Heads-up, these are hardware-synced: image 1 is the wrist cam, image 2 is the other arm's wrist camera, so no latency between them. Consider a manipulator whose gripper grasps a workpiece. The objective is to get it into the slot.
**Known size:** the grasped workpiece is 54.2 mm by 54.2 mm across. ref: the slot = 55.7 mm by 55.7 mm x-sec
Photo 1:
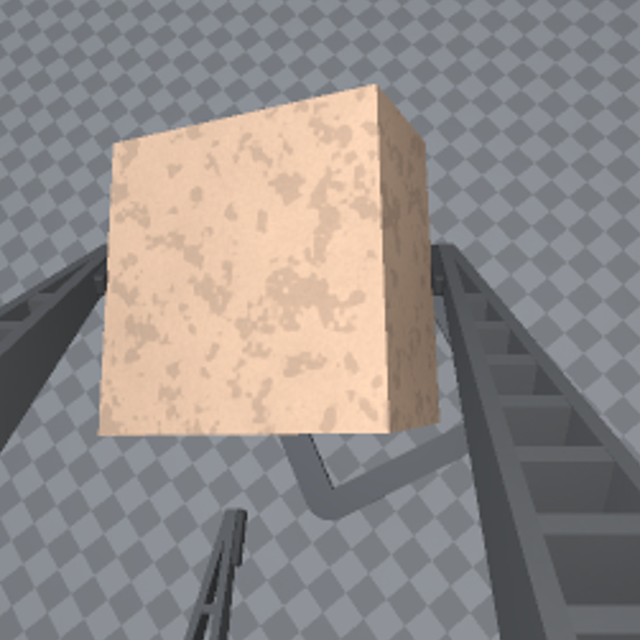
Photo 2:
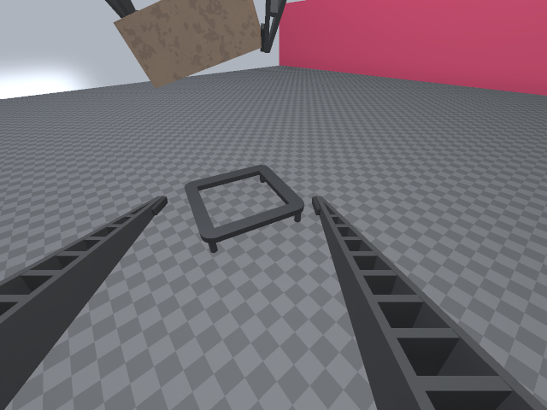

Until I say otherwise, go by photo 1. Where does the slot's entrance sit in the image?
x=372, y=373

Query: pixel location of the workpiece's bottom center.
x=305, y=289

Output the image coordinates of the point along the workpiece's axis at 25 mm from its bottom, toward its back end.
x=235, y=268

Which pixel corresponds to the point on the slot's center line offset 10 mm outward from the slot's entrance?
x=369, y=368

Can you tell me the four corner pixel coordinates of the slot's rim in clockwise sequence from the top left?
x=267, y=337, x=409, y=268, x=485, y=411, x=332, y=489

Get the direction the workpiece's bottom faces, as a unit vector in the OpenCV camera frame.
[0.38, 0.17, 0.91]

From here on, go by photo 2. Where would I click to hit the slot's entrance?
x=240, y=194

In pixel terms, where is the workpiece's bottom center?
x=214, y=55

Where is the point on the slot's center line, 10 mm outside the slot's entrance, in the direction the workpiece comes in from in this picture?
x=238, y=183

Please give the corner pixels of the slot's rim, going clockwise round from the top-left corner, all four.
x=196, y=186, x=258, y=170, x=289, y=203, x=214, y=227

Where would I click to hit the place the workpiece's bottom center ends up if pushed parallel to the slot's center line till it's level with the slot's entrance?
x=234, y=192

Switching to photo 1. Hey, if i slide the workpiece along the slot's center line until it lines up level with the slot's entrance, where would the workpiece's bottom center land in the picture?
x=359, y=363

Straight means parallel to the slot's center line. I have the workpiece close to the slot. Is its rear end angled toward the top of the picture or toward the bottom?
Bottom

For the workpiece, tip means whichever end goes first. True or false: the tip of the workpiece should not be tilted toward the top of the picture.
True

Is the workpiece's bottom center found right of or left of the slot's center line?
left

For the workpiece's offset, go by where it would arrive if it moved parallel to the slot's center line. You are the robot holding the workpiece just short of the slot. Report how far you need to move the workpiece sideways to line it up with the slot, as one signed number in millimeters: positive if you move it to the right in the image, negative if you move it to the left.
+5 mm

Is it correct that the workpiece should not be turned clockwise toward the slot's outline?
Yes

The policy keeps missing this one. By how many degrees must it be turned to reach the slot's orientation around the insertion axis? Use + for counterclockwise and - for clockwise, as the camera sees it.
25°

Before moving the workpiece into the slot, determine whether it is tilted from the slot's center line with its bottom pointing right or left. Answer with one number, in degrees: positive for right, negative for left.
16

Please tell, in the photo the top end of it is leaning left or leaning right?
left

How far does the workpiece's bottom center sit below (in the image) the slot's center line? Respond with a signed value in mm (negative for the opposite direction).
-4

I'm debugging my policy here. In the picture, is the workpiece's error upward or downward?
Upward

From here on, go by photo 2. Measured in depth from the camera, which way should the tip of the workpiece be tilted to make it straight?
Toward the camera

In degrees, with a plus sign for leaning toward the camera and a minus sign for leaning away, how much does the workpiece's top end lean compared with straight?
+4°
